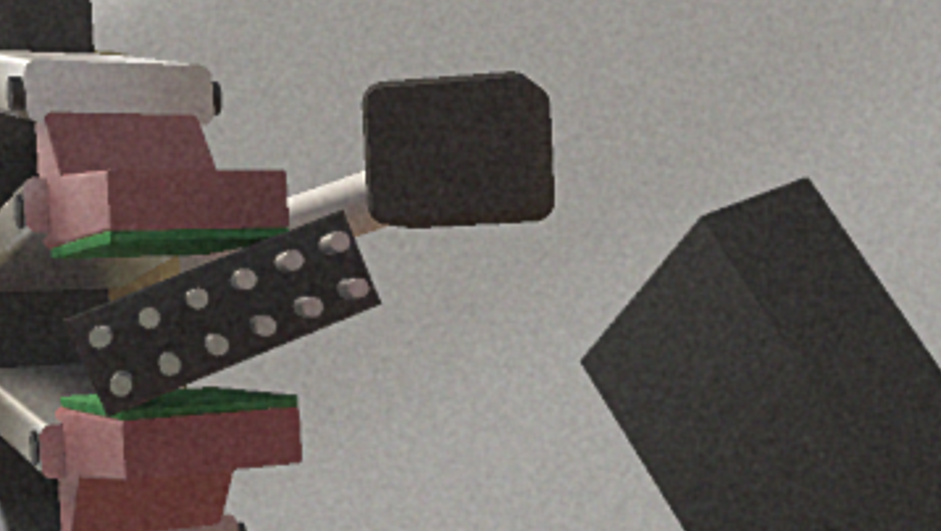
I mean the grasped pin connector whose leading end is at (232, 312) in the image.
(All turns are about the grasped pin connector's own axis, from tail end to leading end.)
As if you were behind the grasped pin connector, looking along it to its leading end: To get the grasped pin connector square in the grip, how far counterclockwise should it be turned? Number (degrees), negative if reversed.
+20
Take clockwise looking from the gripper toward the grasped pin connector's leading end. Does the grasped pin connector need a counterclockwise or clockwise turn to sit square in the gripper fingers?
Counterclockwise
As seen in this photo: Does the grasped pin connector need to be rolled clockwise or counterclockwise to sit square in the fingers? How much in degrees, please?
Clockwise, 20°
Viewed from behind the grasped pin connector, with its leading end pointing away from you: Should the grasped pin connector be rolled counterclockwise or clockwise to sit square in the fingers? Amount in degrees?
Counterclockwise, 20°
